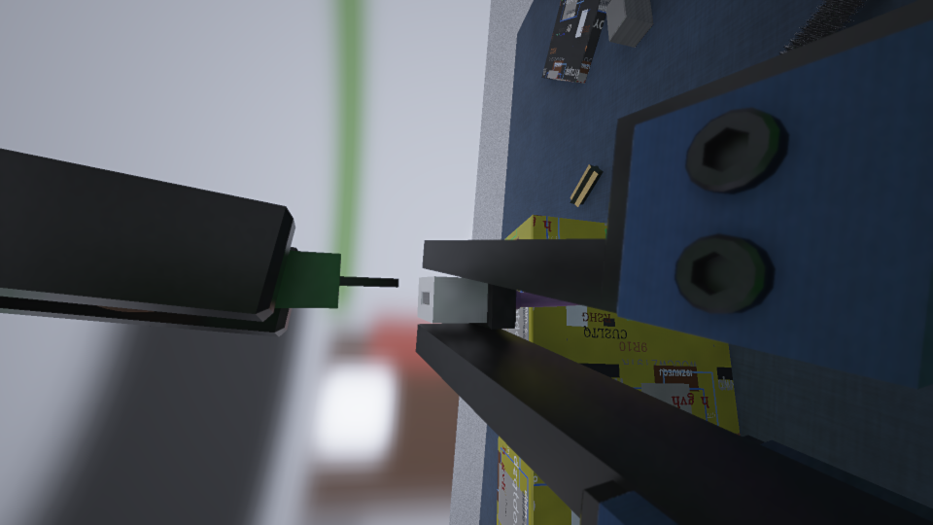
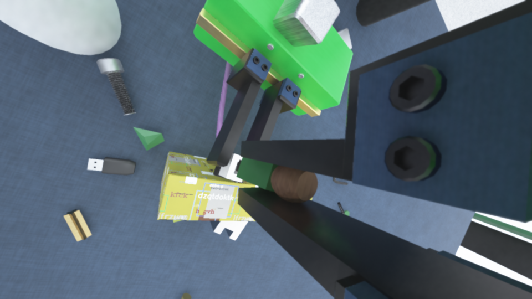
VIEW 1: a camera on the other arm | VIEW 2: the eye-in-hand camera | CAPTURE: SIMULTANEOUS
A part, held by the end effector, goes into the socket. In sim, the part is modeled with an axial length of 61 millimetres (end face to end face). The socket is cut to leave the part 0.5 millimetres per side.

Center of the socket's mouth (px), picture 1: [425, 298]
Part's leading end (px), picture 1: [396, 283]
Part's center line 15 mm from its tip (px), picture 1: [337, 281]
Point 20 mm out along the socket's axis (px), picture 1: [350, 296]
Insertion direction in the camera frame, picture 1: [0.93, 0.06, 0.36]
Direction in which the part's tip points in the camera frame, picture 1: [0.93, 0.06, 0.35]
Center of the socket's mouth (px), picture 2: [237, 168]
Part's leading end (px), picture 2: [238, 165]
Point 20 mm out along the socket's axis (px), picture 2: [251, 172]
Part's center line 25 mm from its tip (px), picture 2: [258, 171]
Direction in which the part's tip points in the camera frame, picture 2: [-0.54, -0.05, 0.84]
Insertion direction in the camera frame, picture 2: [-0.54, -0.04, 0.84]
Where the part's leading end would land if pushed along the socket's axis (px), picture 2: [233, 164]
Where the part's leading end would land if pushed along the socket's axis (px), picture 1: [427, 284]
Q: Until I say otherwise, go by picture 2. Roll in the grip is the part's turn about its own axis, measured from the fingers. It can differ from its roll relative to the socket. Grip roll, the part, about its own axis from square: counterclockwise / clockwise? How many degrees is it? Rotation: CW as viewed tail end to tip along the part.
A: 15.8° clockwise
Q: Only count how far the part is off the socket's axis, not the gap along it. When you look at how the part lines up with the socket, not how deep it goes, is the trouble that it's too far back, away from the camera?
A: No
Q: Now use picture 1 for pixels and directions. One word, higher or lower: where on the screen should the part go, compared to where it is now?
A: lower
